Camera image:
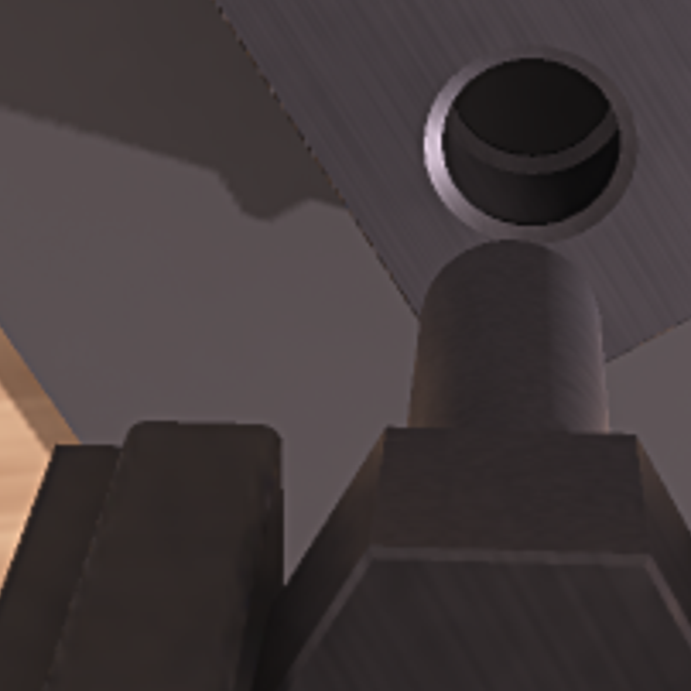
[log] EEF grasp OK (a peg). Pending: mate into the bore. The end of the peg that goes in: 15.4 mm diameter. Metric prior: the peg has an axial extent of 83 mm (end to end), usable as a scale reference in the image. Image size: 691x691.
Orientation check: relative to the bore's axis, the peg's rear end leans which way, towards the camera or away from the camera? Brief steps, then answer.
If it were straight, the peg would be seen about 25° from end-on
It's seen about 18° from end-on
Its rear end leans 25 - 18 = 7° towards the camera, so its tip points away from the camera
Answer: Towards
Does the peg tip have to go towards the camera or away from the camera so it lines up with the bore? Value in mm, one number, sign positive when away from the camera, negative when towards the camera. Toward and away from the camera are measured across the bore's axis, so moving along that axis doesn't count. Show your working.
Tip at [509, 319], bore at [531, 146]
Gap along the axis ≈ 29.2 mm
Pushed straight in, it lands at [514, 193]
Its miss has a component of 47.3 px away from the camera
Scale that way ≈ 9.7 px/mm
Offset = 47.3 / 9.7 = 4.9 mm
Answer: -4.9
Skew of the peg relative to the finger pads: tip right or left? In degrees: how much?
0 degrees
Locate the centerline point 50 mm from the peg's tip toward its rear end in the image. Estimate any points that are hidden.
[506, 548]
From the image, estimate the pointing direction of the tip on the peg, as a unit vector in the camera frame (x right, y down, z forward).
[0.01, -0.19, 0.98]
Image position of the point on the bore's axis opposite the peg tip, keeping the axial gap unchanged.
[529, 267]
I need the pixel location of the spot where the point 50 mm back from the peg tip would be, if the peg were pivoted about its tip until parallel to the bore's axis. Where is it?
[500, 626]
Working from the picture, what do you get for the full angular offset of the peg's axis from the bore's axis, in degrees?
7 degrees
